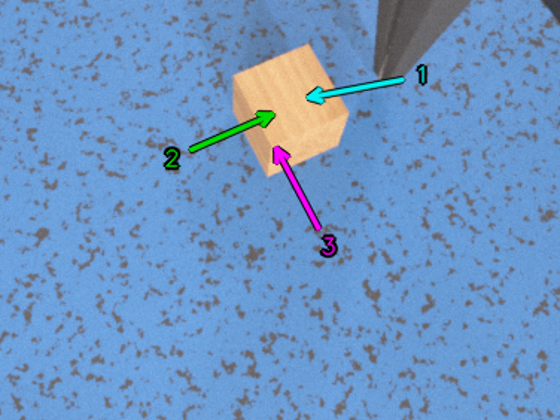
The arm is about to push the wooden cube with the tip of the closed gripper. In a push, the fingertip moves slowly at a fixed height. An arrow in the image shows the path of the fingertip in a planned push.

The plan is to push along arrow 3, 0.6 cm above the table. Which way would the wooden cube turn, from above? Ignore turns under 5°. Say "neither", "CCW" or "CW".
CW
